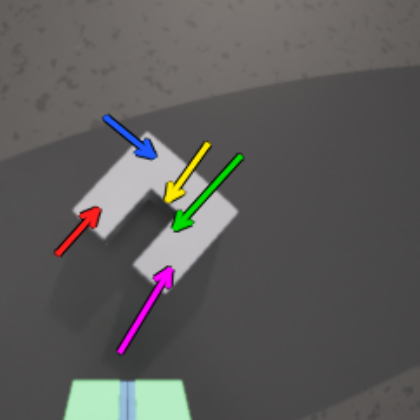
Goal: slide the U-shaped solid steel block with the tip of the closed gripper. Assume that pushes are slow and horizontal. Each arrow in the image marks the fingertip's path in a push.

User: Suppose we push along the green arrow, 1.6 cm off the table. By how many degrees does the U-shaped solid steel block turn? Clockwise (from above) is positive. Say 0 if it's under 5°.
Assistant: 41
